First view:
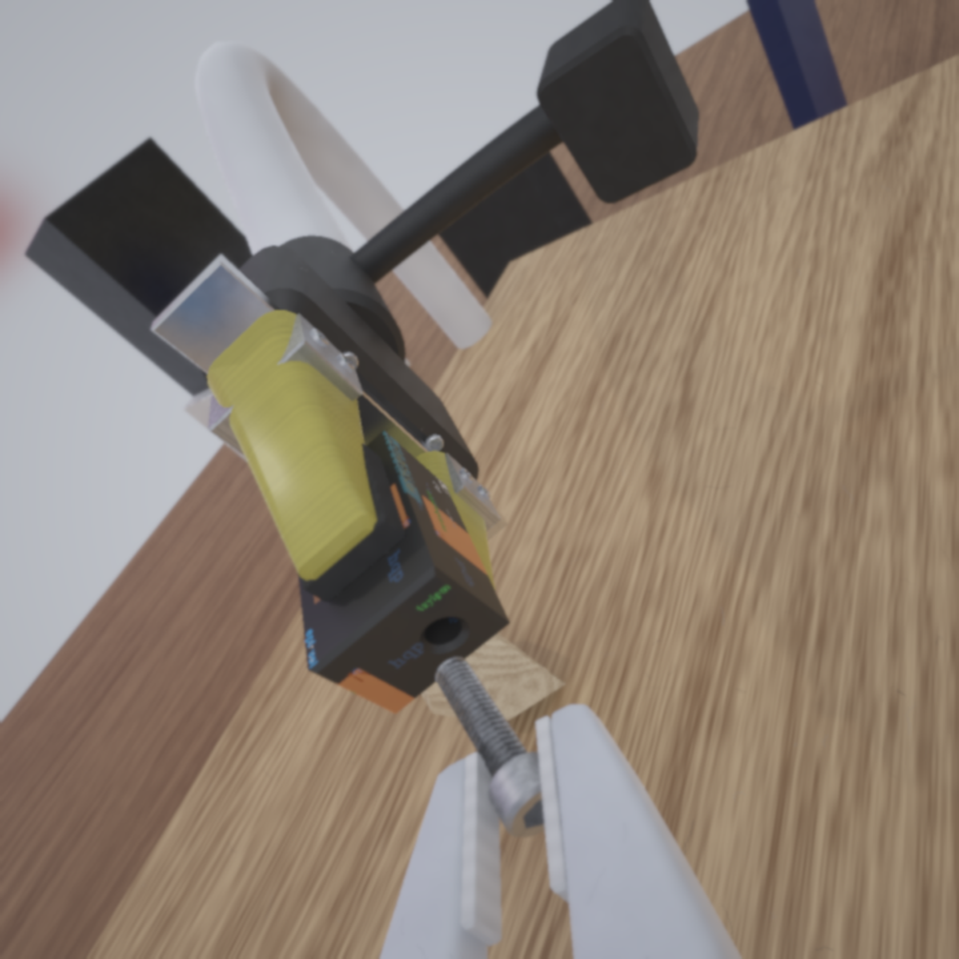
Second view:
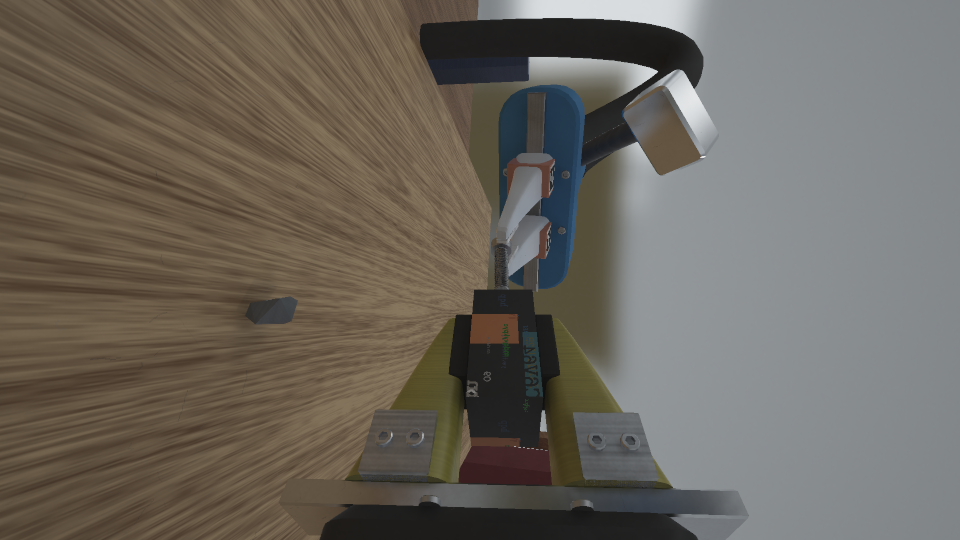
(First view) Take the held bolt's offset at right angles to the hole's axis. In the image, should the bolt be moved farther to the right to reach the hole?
Yes
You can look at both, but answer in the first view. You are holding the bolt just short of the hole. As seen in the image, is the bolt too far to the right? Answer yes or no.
No
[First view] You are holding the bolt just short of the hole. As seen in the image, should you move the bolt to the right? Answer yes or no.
Yes
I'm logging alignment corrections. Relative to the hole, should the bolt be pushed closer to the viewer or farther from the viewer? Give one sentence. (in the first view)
It should be pushed farther from the viewer.
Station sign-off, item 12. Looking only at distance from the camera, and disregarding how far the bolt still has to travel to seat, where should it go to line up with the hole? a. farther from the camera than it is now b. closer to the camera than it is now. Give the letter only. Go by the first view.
a
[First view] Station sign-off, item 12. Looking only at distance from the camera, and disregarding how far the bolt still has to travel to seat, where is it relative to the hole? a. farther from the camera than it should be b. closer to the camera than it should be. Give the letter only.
b
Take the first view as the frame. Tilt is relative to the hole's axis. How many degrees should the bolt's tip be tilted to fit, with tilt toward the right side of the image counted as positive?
10°
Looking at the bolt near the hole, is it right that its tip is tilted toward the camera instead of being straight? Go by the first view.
No
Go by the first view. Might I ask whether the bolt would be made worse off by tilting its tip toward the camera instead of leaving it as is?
No
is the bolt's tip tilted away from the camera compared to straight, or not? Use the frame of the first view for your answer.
yes
